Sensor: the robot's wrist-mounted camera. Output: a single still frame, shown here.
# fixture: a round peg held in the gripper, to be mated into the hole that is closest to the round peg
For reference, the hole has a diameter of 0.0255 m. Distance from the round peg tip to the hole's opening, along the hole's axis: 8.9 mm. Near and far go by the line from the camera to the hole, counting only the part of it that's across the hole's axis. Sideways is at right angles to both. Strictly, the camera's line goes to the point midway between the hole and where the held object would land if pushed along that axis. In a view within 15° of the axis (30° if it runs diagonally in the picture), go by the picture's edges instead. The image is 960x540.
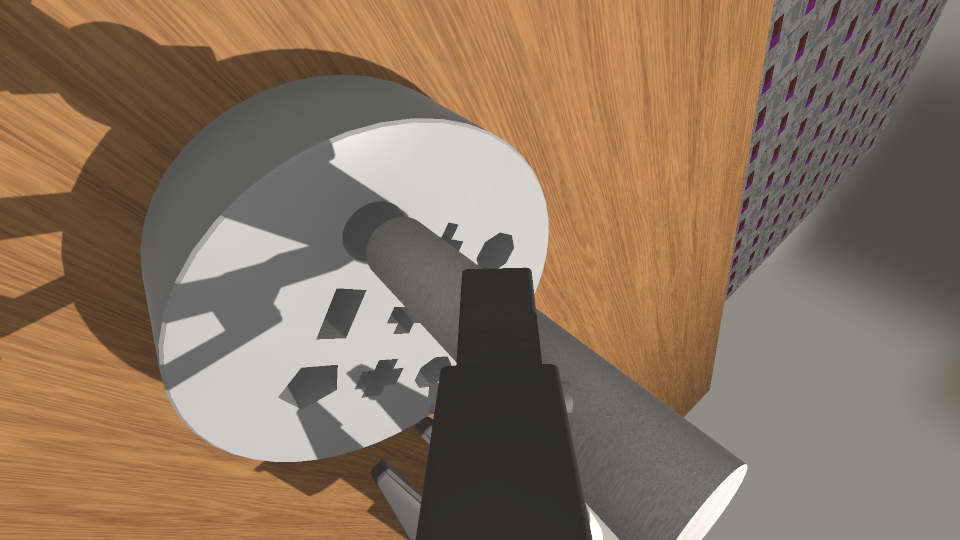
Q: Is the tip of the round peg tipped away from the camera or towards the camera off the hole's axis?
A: away

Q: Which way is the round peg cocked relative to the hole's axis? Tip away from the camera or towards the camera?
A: away

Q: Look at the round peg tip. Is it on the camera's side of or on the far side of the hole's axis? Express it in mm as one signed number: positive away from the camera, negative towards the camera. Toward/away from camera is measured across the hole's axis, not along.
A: 6
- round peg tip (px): [398, 248]
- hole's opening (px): [375, 232]
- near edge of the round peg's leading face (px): [378, 227]
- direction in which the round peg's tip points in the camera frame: [-0.57, -0.43, 0.70]
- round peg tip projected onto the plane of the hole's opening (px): [387, 237]
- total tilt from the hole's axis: 8 degrees
